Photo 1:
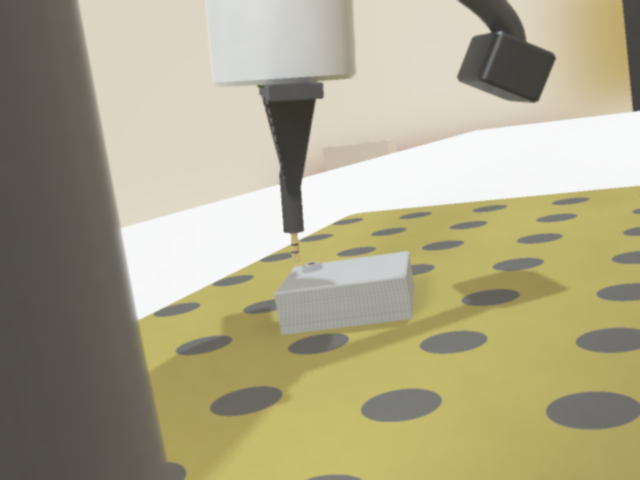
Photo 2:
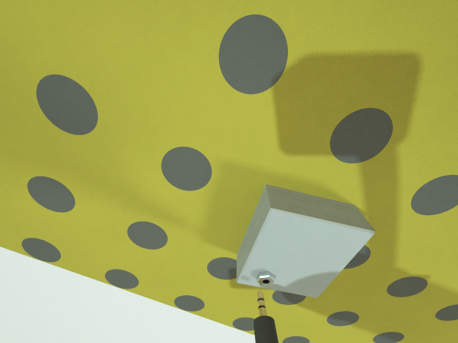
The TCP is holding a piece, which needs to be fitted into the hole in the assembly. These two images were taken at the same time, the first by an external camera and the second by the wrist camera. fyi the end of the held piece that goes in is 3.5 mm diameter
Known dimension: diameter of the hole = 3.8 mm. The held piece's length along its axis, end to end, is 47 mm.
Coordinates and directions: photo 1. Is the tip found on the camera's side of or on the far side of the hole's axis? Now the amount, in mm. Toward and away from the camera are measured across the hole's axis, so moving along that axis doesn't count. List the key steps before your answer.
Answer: Photo 1: tip at (296, 261), hole at (311, 263)
Photo 2: tip at (259, 291), hole at (266, 281)
Let g be the gap along the axis, d the offset away from photo 1's camera, and s the offset to the right in photo 1
s ≈ -6.8 mm
In photo 1 it looks 2.2 mm out along the axis: 0.98 g + 0.2 d = 2.2
In photo 2 it looks -3.9 mm across the axis (right is positive): -0.98 d + 0.2 s = -3.9
Solving: g = 1.7 mm, d = 2.6 mm
=> 2.6 mm to the far side
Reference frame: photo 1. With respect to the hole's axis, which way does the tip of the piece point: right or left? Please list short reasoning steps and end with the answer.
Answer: Tip at (296, 261)
20 mm back along its center line: (292, 218)
If it were straight, that would be at (288, 218)
The difference has a component of 4.5 px right
At about 2.21 px/mm, that's 4.5 / 2.21 = 2.0 mm
Its back end leans asin(2.0 / 20) = 6° that way, so its tip points left
=> left
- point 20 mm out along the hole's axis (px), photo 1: (304, 220)
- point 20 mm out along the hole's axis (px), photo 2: (271, 328)
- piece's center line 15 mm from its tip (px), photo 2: (264, 324)
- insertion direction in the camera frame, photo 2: [0.05, -0.50, 0.87]
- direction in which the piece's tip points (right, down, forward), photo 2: [0.00, -0.41, 0.91]
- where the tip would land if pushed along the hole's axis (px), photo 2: (259, 288)
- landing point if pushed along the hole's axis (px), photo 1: (296, 265)
